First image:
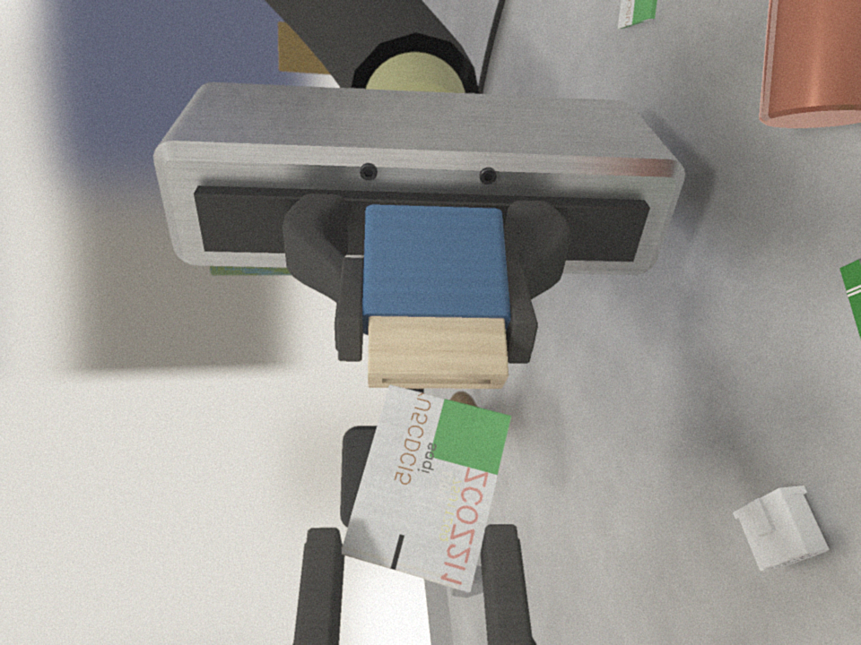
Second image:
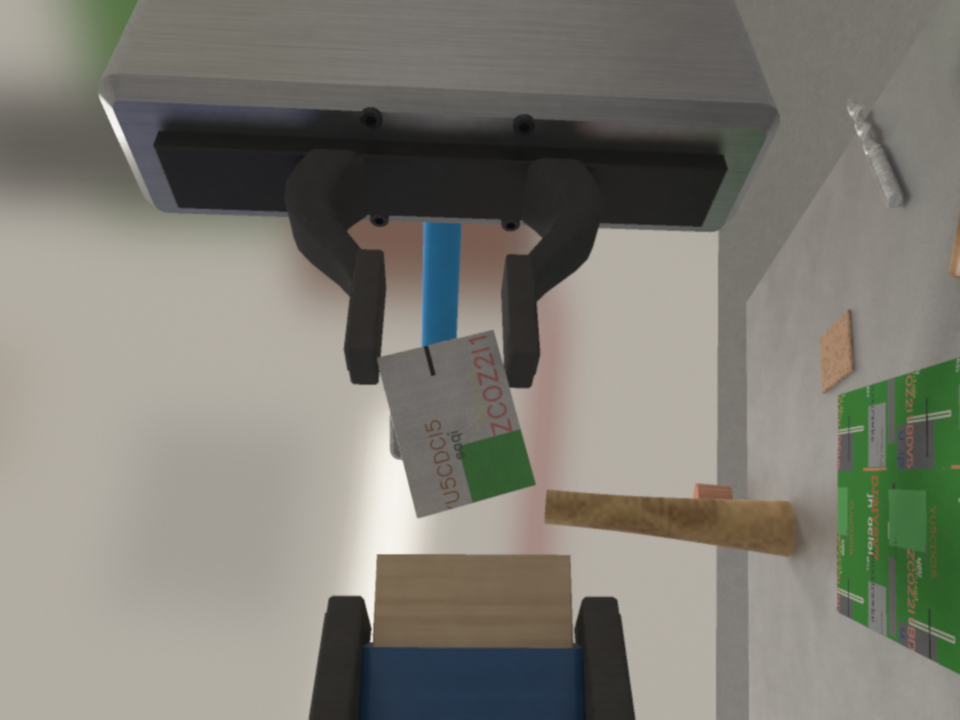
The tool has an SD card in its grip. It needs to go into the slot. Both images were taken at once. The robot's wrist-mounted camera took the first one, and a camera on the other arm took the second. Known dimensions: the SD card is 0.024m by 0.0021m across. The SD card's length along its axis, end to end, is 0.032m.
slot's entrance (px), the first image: (437, 381)
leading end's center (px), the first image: (449, 400)
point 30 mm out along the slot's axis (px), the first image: (440, 519)
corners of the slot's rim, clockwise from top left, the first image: (382, 378), (492, 379), (490, 384), (382, 383)
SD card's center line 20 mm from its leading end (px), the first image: (422, 505)
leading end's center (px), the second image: (477, 501)
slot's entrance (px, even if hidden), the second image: (473, 555)
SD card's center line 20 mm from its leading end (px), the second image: (450, 402)
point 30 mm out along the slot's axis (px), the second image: (474, 381)
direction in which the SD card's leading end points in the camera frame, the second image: [0.26, 0.96, -0.11]
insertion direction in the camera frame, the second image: [0.00, 0.95, -0.30]
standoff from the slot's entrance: 10.7 mm
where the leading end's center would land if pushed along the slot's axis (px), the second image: (476, 558)
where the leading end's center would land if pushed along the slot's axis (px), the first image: (448, 349)

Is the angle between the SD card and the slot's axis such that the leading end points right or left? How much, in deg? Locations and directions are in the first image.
16° right

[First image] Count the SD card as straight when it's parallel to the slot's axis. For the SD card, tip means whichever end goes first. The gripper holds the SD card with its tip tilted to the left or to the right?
The tip is tilted to the right.

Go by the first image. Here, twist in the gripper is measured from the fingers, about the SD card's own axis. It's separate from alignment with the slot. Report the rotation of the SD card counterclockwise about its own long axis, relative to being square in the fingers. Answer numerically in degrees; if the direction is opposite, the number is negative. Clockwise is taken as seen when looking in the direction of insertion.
5

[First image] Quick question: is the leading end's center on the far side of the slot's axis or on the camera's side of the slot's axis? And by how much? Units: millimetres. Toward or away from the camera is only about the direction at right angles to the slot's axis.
17.8 mm to the camera's side

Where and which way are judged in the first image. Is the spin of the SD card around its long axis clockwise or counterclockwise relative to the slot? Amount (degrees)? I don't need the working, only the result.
7° counterclockwise

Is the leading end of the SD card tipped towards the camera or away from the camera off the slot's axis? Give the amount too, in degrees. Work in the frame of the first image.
9° towards

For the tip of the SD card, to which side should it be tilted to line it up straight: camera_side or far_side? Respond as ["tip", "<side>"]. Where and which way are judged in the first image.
["tip", "far_side"]
